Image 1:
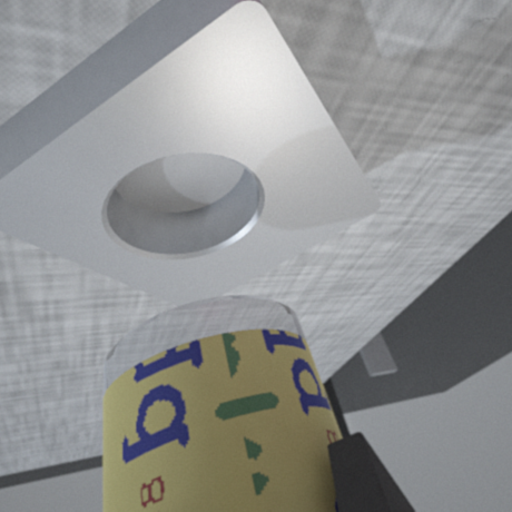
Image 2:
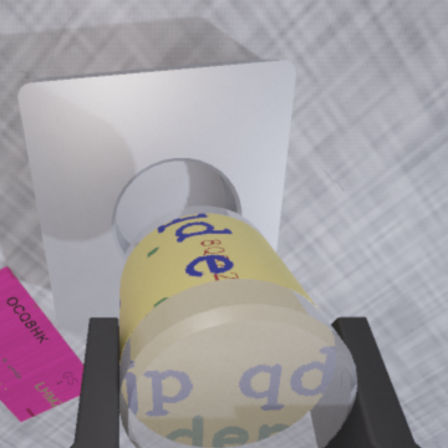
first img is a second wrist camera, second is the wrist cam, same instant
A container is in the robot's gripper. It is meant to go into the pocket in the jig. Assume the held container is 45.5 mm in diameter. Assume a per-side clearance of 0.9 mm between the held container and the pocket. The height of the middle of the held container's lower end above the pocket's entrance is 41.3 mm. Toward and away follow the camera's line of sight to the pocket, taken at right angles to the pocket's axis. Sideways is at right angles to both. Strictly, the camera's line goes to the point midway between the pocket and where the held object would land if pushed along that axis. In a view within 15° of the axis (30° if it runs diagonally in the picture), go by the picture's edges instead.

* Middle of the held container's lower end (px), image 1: (205, 342)
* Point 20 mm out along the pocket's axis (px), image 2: (184, 244)
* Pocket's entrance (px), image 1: (187, 213)
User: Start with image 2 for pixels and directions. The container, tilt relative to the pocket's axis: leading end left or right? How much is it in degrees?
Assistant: 1° right
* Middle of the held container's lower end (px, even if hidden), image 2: (194, 276)
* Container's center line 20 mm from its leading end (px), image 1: (222, 437)
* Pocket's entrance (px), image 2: (176, 224)
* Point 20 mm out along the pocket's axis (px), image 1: (196, 268)
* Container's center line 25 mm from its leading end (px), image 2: (208, 321)
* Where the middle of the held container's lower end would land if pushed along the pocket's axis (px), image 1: (184, 211)
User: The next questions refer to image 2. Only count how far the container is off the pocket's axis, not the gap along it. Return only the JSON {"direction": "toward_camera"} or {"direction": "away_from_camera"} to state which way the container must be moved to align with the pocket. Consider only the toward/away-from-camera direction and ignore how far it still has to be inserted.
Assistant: {"direction": "toward_camera"}
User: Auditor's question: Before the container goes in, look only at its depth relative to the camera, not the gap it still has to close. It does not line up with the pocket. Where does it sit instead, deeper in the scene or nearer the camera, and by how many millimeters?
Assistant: Deeper in the scene, 1.3 mm
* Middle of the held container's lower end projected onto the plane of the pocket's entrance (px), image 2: (176, 228)
